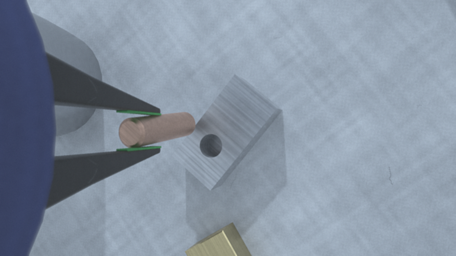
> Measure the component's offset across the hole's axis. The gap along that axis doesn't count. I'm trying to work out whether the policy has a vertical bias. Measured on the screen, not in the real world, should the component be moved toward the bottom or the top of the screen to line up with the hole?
Bottom
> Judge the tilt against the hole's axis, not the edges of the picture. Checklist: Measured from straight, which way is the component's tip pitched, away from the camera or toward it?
The tip is pitched 4° toward the camera.
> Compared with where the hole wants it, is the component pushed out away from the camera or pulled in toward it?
Pushed out
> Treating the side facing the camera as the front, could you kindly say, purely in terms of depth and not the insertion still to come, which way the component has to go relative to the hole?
Toward the front
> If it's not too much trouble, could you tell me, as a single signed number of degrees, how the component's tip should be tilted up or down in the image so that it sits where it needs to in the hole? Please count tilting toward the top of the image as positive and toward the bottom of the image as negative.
-5°
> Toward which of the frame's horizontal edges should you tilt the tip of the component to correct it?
Toward the bottom edge
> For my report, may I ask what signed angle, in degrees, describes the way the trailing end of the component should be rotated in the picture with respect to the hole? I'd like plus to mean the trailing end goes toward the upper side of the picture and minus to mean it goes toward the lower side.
+5°
